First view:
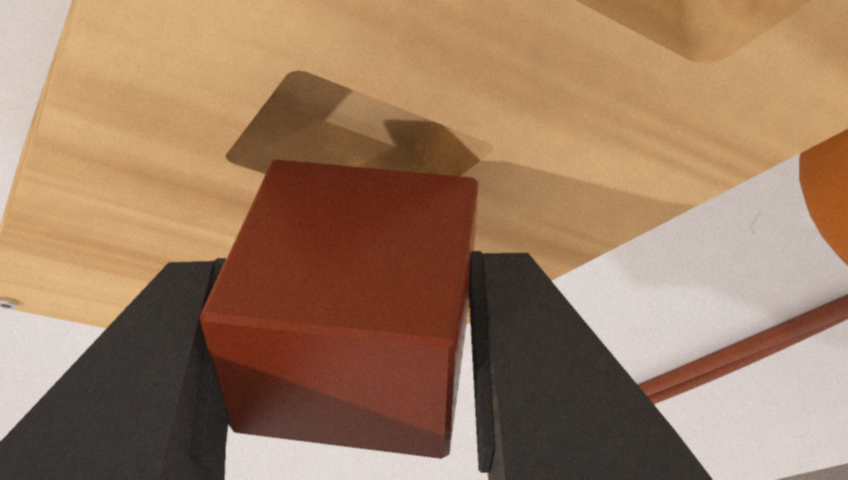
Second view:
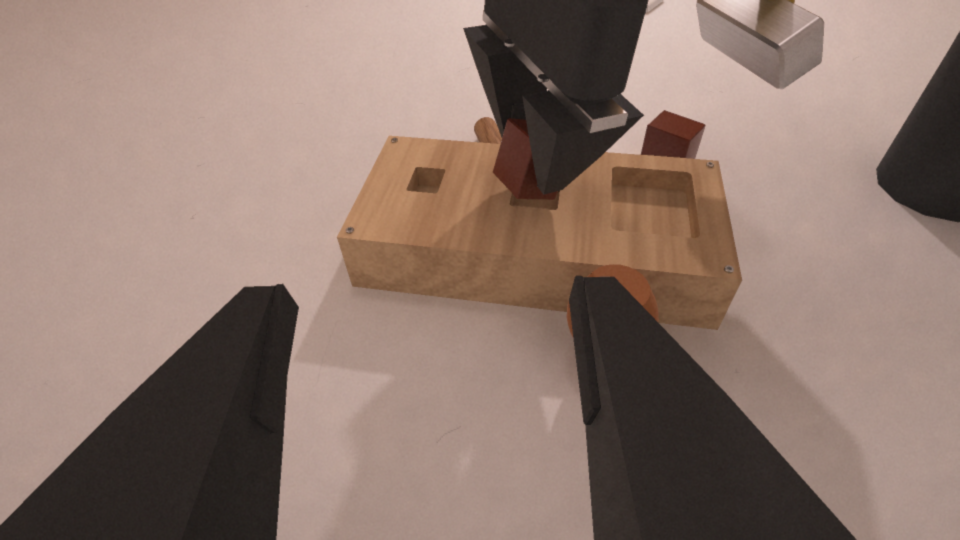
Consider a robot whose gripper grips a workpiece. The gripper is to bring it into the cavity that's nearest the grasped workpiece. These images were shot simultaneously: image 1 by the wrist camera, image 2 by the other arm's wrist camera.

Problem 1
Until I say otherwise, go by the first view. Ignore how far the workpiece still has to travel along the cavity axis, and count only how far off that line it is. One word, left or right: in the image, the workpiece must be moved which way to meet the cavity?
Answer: left
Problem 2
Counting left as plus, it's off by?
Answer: -3.5 mm
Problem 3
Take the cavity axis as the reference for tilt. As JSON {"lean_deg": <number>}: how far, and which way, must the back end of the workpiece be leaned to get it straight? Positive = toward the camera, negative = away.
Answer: {"lean_deg": -20}
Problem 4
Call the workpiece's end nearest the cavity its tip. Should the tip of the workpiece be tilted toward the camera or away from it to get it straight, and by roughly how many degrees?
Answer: Toward the camera, 20°
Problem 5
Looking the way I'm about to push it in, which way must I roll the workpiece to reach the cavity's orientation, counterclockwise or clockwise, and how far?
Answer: Clockwise, 33°.
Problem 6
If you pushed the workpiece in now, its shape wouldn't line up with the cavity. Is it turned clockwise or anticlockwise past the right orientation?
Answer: It's turned anticlockwise past it.
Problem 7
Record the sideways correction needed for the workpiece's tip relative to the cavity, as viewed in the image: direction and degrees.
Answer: Left, 9°
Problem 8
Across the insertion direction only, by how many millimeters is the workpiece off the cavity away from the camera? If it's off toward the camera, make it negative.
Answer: +9.5 mm
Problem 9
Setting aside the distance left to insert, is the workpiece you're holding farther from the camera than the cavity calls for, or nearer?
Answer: Farther
